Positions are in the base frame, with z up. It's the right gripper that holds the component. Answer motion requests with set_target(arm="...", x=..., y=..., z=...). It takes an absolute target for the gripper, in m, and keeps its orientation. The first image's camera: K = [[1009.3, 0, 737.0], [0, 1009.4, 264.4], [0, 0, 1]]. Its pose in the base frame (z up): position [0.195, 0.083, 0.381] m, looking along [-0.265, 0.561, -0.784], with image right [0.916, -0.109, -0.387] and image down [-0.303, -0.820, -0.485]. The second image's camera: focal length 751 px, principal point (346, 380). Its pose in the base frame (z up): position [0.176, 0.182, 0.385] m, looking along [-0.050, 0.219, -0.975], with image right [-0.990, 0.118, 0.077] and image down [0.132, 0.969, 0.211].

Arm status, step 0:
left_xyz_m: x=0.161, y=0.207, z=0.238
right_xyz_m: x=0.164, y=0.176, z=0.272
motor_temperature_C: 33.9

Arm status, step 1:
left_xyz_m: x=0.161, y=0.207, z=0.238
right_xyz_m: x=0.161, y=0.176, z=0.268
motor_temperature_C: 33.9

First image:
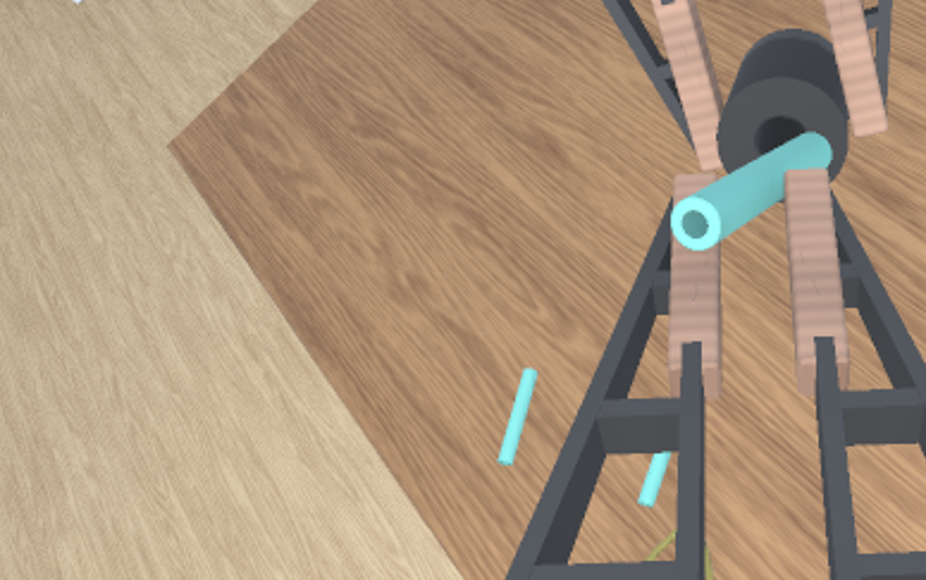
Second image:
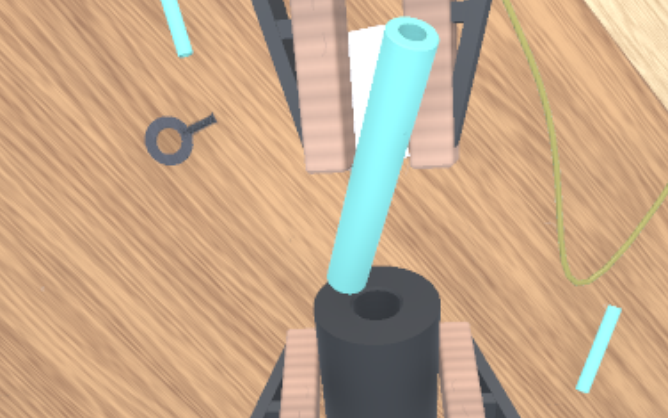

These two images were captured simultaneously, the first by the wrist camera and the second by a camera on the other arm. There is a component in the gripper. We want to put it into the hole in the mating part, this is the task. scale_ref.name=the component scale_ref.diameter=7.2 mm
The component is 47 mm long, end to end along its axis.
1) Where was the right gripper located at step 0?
x=0.164, y=0.176, z=0.272
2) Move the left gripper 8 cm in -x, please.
set_target(arm="left", x=0.081, y=0.207, z=0.238)
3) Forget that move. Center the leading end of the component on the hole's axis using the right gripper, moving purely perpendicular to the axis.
set_target(arm="right", x=0.156, y=0.177, z=0.270)
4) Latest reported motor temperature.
33.9 C
